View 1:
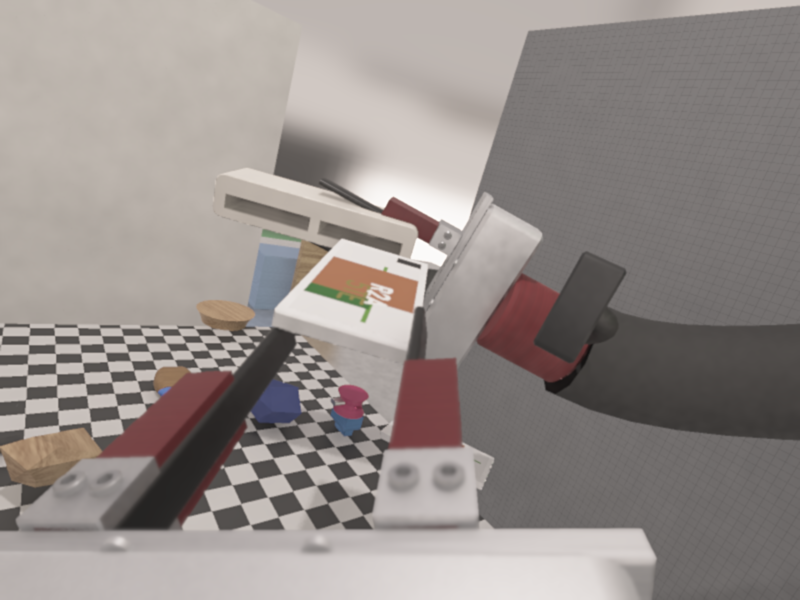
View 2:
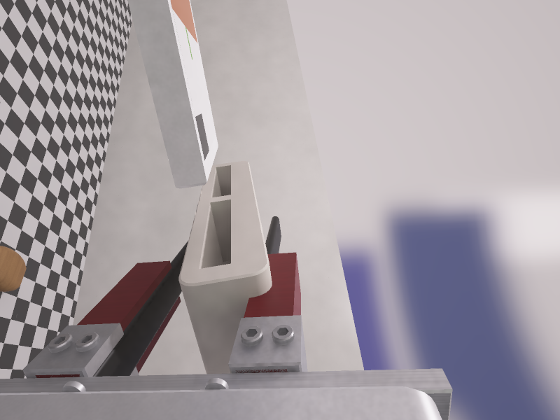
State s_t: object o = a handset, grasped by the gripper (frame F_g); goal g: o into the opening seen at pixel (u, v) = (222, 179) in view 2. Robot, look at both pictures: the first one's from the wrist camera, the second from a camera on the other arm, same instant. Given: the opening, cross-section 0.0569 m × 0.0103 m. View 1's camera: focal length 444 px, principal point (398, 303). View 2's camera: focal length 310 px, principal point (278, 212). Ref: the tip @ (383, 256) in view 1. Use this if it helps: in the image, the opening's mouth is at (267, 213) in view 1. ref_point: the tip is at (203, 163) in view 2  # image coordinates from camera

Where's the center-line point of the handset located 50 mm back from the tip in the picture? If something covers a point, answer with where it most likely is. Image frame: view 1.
(370, 283)

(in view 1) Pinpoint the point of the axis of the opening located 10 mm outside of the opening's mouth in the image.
(262, 215)

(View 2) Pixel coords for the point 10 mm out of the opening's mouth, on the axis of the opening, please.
(219, 162)

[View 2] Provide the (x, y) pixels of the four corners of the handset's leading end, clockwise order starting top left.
(201, 150), (216, 148), (204, 184), (180, 188)

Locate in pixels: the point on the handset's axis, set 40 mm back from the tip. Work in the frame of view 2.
(170, 14)

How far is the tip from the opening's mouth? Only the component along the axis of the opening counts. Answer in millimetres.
31 mm

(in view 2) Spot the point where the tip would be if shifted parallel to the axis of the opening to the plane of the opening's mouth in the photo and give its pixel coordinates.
(221, 249)

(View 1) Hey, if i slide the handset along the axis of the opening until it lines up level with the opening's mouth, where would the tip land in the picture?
(386, 244)

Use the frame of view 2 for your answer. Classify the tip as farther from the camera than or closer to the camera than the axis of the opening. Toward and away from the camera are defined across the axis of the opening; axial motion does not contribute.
Closer

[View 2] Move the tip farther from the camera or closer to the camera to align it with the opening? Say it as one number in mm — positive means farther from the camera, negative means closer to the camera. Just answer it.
81

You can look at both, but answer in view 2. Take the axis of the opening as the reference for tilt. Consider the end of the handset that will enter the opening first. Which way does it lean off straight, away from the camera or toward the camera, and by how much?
Toward the camera, 3.2°

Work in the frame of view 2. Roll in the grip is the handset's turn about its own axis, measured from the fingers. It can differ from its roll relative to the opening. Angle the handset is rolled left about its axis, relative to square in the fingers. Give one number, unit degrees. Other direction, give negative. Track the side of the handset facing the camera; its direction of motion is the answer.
22.3

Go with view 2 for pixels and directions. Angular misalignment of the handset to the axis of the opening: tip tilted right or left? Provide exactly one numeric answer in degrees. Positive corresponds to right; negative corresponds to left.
0.1

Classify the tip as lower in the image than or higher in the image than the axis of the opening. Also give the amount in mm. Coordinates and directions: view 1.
Lower, 20 mm
